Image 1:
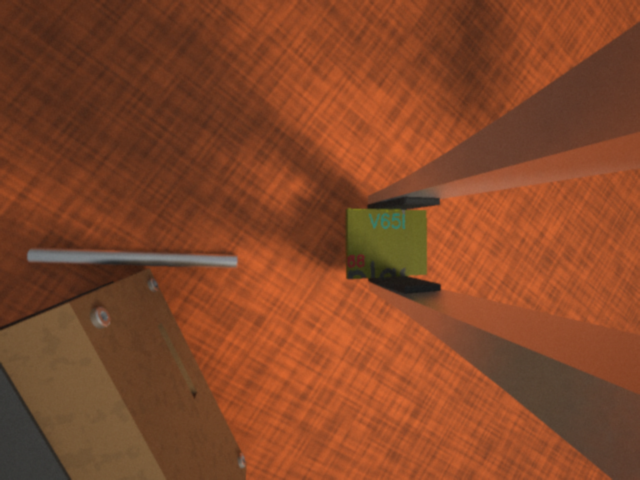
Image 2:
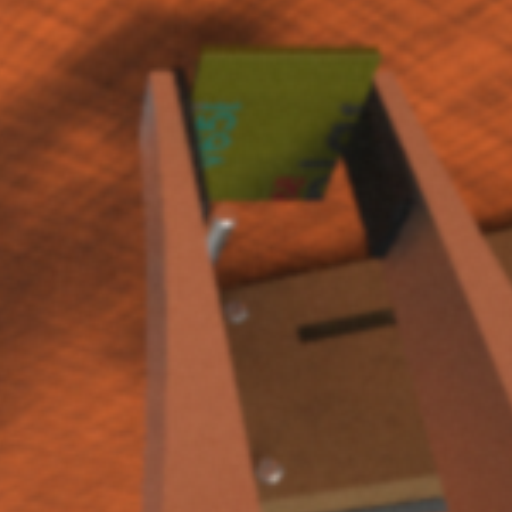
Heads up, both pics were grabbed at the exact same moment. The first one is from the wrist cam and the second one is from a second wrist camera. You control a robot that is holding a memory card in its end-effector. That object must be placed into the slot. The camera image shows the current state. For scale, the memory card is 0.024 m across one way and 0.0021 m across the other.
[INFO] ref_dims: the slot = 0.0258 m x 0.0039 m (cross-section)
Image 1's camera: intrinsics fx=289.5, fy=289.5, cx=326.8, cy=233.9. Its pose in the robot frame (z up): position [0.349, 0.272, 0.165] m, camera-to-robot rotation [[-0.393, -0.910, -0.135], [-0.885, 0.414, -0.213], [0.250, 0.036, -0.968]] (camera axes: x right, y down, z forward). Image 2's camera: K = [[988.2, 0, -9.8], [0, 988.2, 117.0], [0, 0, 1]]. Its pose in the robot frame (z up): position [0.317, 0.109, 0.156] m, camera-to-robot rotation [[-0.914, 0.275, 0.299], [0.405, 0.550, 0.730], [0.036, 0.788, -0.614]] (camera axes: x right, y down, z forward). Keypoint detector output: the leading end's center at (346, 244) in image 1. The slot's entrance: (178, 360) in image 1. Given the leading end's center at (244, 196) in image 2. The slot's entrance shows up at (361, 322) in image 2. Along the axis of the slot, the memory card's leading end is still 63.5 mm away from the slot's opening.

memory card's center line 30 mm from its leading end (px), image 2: (287, 61)
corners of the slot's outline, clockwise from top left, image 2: (295, 326), (424, 300), (430, 318), (299, 343)

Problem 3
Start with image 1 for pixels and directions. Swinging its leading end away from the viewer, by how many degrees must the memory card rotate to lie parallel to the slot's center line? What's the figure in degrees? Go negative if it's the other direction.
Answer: +10

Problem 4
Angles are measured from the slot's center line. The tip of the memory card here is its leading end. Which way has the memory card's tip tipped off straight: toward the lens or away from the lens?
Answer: Toward the lens, by 10°.
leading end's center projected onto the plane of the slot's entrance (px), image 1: (156, 330)

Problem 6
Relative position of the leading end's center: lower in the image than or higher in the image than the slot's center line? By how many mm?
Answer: higher, 10.9 mm

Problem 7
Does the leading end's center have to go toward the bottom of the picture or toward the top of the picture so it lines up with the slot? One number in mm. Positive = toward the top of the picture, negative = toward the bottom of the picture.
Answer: -10.9
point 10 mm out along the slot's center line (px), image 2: (356, 301)
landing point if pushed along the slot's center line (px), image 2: (305, 350)
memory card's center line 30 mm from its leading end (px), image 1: (421, 242)
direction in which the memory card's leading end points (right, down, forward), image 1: [-0.95, 0.01, -0.31]

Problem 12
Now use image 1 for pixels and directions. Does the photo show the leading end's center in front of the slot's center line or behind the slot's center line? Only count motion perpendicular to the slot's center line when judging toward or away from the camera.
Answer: in front

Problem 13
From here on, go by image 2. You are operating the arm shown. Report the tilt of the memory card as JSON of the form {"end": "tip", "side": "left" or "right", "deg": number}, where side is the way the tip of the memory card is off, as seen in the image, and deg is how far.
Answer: {"end": "tip", "side": "left", "deg": 23}

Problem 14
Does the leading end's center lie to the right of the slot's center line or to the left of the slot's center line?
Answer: left
